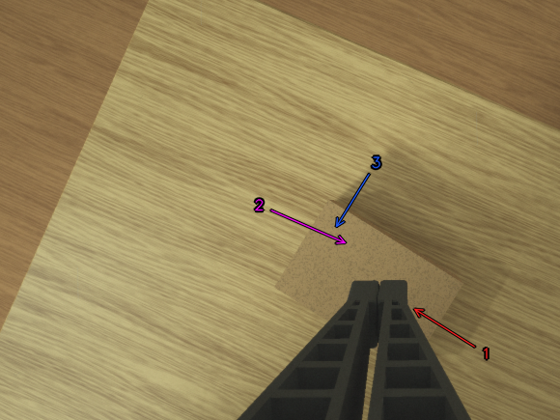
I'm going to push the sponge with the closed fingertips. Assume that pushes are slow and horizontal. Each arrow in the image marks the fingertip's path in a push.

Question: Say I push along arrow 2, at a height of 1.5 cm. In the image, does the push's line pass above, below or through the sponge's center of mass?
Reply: Above it

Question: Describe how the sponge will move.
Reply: It slides, and turns clockwise by about 10° (seen from above).
